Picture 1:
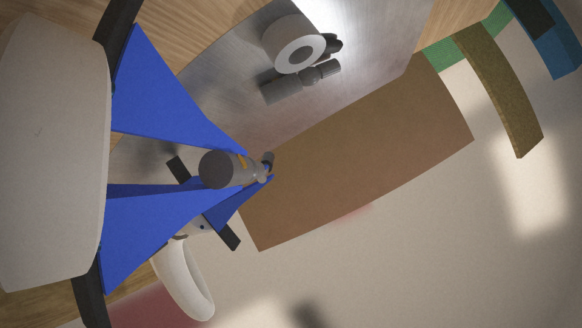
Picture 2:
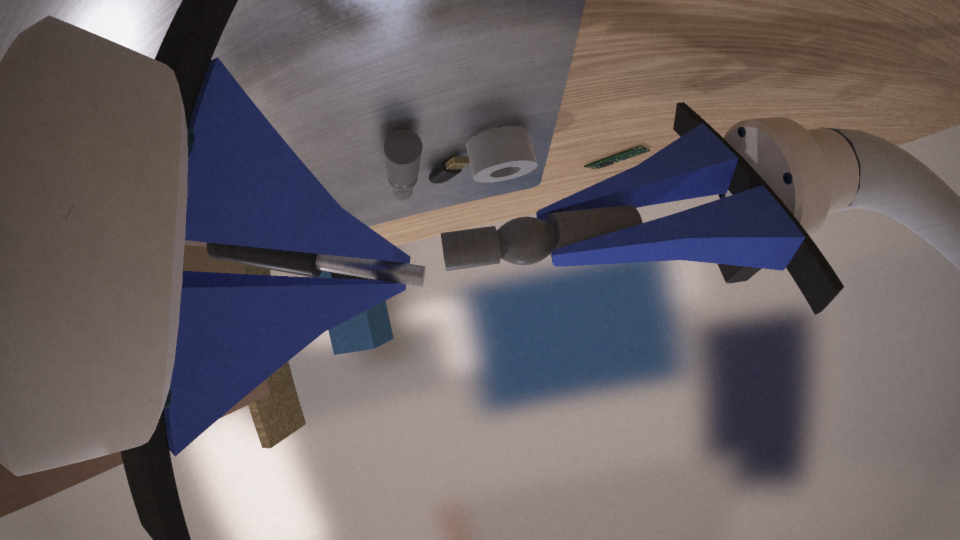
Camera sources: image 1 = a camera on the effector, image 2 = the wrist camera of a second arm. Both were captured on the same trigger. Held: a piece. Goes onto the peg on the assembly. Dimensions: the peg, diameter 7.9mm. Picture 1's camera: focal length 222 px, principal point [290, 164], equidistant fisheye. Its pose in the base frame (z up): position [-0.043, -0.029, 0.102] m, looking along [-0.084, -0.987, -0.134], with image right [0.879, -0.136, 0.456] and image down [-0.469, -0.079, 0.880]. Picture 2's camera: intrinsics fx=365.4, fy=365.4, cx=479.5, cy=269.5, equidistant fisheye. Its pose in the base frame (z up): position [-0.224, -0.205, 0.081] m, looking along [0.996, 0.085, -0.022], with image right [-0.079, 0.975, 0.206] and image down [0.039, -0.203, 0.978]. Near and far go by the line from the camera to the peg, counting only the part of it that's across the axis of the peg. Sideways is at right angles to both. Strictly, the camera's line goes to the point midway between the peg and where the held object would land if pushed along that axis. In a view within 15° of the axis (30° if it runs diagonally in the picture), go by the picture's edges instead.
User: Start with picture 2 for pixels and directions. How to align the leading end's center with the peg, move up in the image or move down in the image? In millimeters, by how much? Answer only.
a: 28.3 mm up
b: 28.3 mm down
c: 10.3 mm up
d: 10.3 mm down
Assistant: d
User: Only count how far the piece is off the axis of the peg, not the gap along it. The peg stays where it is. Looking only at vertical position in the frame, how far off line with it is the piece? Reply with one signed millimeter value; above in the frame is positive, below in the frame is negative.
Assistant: +10.3 mm
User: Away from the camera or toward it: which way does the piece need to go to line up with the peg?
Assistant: toward
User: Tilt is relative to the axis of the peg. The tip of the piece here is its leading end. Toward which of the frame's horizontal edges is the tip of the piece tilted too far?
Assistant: Toward the bottom edge
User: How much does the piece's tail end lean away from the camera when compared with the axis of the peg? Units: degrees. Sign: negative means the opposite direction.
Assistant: 1
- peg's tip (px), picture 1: [261, 179]
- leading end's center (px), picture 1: [256, 169]
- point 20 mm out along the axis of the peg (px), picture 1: [259, 186]
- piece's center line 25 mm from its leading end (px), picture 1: [247, 169]
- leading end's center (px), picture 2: [443, 252]
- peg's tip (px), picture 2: [423, 276]
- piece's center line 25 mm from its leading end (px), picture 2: [507, 243]
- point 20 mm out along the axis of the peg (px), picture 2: [476, 284]
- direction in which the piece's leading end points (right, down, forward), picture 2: [-0.99, 0.14, -0.09]
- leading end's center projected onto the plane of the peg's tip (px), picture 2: [428, 249]
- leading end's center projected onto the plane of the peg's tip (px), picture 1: [257, 168]
